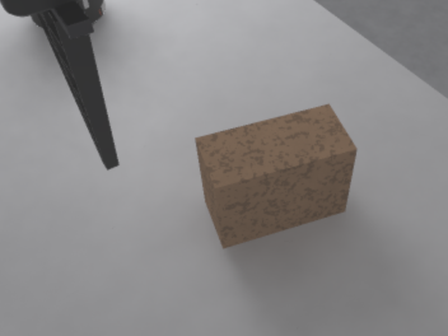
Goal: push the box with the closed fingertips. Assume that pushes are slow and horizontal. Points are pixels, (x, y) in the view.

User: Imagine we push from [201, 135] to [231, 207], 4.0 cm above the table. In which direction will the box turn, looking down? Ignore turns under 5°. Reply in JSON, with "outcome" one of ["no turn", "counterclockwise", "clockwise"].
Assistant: {"outcome": "counterclockwise"}
